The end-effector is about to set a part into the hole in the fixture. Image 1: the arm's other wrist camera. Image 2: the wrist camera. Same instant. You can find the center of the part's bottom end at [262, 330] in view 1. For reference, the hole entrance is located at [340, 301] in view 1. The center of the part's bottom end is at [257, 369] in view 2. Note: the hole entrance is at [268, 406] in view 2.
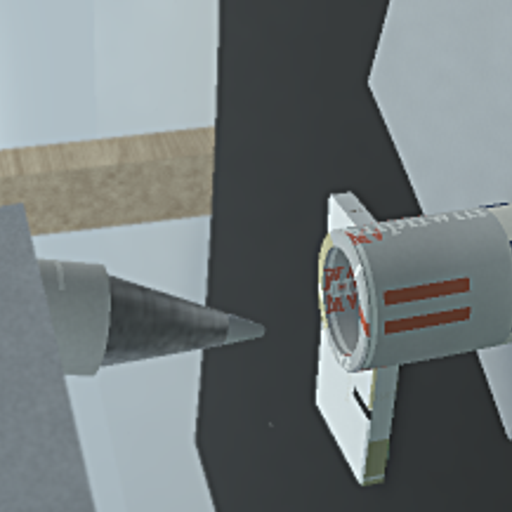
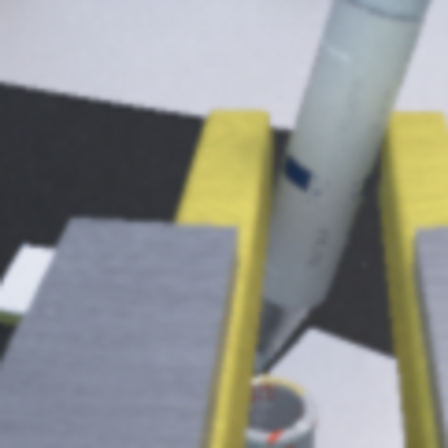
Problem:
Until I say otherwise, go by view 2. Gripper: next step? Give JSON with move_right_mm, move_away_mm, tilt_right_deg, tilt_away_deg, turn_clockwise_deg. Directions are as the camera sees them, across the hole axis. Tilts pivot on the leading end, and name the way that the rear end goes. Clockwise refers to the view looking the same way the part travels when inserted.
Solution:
{"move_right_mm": 2.4, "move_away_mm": 0.8, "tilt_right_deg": -13, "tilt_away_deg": 1, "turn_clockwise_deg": 0}
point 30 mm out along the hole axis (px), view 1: [137, 330]
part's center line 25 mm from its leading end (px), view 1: [92, 319]
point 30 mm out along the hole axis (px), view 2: [271, 301]
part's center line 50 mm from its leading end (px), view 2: [324, 173]
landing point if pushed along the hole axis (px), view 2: [257, 408]
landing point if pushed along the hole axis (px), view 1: [341, 318]
